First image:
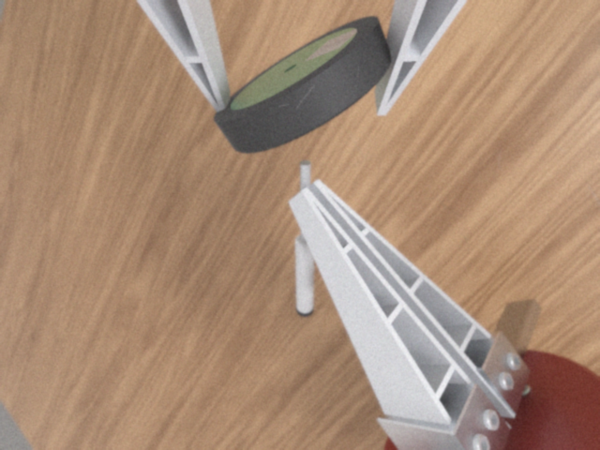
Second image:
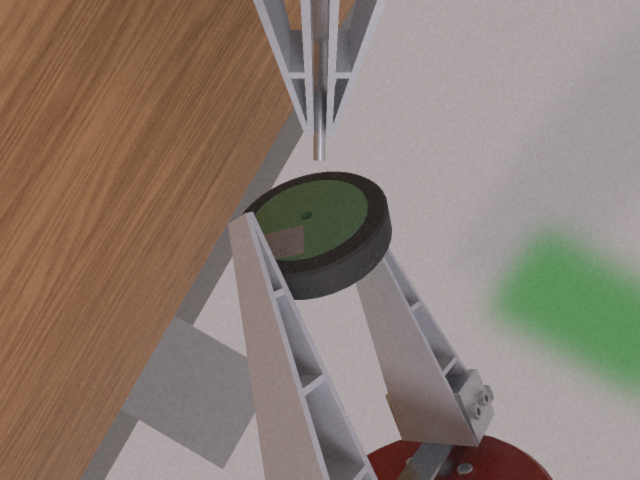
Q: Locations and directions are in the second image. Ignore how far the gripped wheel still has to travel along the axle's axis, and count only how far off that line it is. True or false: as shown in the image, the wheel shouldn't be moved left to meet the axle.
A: True
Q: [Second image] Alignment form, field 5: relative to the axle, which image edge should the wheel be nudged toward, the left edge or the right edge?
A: Right edge
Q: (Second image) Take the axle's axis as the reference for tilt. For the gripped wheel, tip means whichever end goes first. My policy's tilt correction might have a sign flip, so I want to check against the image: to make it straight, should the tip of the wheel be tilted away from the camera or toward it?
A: The tip should be tilted away from the camera.
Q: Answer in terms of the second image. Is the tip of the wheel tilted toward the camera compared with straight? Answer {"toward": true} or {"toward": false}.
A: {"toward": true}
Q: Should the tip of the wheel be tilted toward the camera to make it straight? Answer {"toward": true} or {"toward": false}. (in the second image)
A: {"toward": false}
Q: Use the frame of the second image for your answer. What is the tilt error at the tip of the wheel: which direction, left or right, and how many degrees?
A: Left, 16°
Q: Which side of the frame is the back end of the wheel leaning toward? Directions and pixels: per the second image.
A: Right
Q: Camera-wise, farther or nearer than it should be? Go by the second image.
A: Farther
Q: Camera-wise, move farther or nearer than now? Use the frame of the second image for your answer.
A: Nearer
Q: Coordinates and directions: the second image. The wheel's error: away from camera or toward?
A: Away from the camera.
